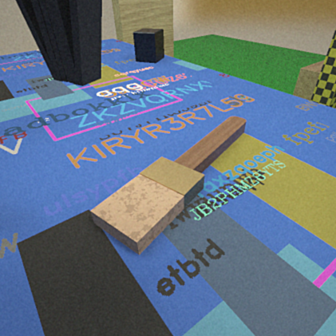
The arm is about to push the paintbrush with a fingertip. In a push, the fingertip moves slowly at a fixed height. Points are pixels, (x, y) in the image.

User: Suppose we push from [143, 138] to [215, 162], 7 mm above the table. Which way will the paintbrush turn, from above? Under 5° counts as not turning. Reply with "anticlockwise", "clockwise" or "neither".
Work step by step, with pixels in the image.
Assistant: In the image, it goes mostly right.
The center of mass is at [182, 171].
The push's line passes above the center of mass.
Pushing right, above the center of mass, turns it clockwise.
Answer: clockwise
